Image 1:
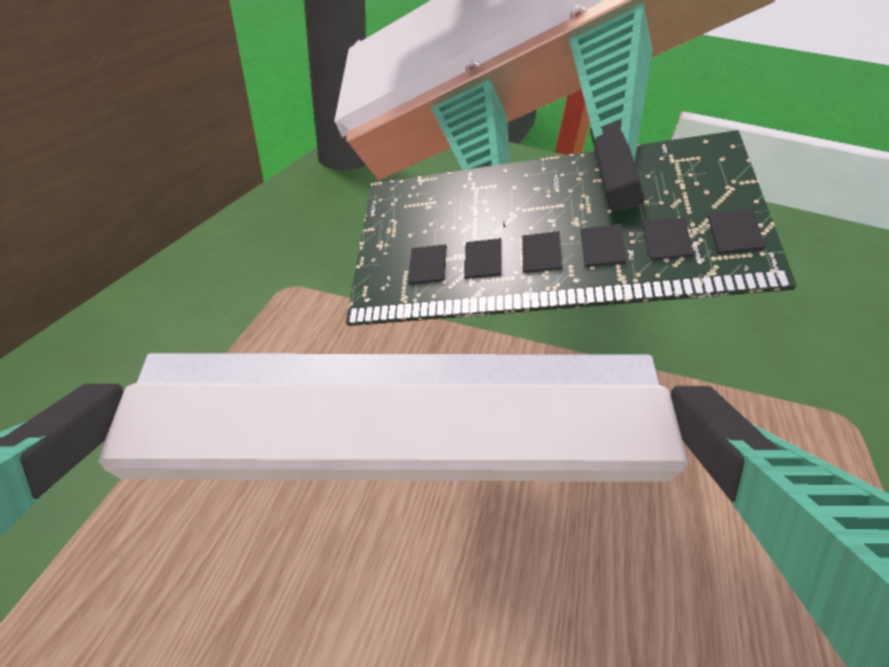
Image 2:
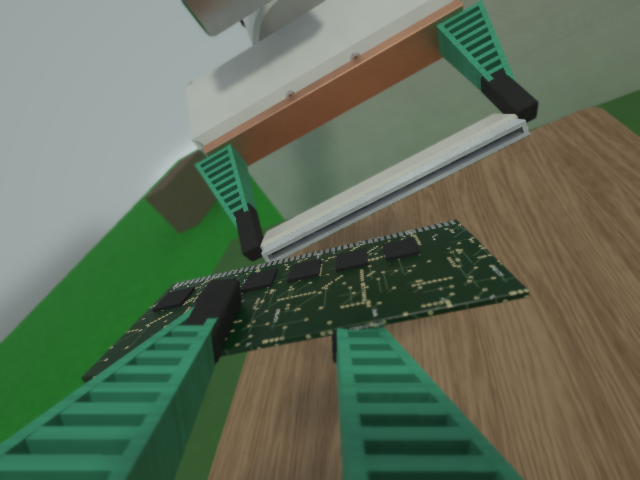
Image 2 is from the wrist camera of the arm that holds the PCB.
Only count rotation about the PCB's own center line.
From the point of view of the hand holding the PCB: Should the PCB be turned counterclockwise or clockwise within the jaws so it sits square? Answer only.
clockwise
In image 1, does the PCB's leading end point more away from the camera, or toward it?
toward
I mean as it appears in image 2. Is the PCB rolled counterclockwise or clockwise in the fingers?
counterclockwise
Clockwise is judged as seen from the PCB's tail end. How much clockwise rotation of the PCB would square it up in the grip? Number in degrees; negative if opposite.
15
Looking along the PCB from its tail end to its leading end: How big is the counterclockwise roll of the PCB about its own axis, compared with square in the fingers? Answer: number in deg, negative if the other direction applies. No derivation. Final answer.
15
